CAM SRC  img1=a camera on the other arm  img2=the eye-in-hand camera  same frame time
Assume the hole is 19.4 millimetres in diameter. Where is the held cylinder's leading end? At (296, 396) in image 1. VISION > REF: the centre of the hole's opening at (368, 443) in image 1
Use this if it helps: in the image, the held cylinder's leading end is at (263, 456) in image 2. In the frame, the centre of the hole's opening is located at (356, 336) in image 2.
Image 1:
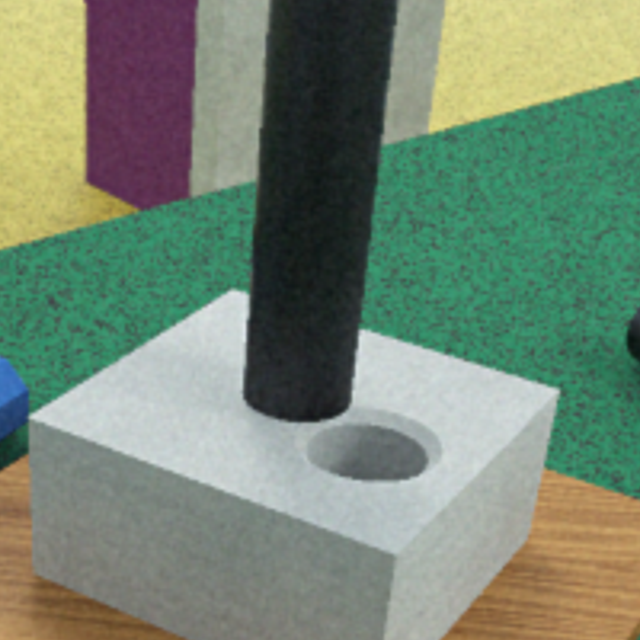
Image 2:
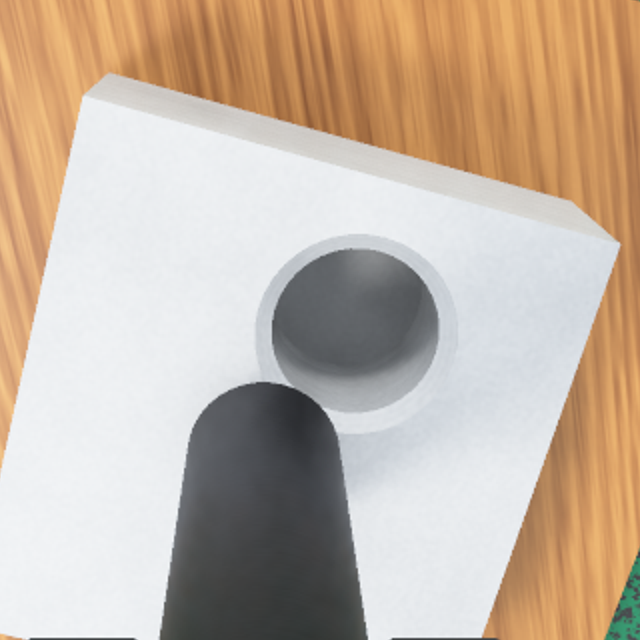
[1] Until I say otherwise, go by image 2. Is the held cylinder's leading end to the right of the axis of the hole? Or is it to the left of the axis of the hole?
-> Left
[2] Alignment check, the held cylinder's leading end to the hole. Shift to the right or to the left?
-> Right
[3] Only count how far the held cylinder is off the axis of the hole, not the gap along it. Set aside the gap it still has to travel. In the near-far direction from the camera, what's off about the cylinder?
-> It's too far from the camera.
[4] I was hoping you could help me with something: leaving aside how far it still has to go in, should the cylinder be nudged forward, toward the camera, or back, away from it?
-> forward
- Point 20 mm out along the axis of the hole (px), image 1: (383, 325)
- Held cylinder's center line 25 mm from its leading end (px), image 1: (310, 250)
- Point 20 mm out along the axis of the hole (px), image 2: (367, 383)
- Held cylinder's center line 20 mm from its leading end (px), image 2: (263, 516)
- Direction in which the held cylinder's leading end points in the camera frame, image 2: [0.00, -0.37, 0.93]
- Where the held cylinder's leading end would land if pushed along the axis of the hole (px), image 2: (263, 456)
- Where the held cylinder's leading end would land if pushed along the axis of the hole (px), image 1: (296, 396)
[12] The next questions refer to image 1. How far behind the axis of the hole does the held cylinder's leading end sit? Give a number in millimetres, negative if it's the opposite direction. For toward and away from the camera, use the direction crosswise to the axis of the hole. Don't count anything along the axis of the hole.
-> +13
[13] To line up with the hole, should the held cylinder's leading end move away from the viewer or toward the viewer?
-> Toward
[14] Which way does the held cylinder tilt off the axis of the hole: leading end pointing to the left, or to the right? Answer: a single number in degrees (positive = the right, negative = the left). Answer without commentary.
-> 0
